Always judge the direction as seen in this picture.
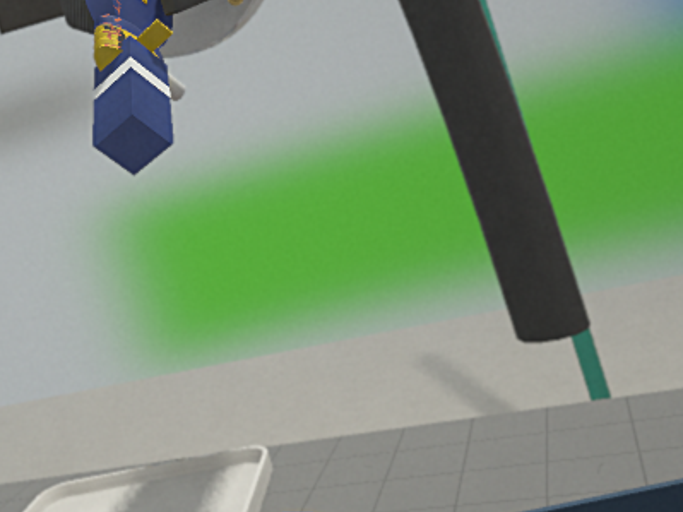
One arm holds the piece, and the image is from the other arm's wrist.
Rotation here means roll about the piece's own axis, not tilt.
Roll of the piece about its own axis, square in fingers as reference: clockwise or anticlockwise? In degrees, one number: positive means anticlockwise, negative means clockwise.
30
